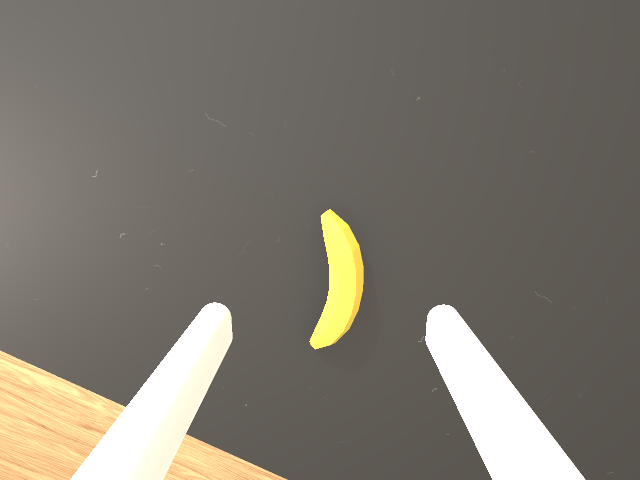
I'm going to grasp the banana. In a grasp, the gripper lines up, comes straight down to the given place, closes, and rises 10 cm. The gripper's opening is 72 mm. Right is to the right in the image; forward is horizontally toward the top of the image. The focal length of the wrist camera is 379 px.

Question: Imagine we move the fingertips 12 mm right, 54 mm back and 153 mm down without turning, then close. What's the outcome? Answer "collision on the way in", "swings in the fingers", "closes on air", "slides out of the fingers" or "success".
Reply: success

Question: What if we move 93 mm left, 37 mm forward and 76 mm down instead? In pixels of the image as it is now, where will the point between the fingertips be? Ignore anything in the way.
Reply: [159, 198]

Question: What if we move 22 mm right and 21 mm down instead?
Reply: [381, 304]

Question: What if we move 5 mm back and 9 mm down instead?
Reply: [328, 328]

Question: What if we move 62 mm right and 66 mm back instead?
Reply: [478, 475]
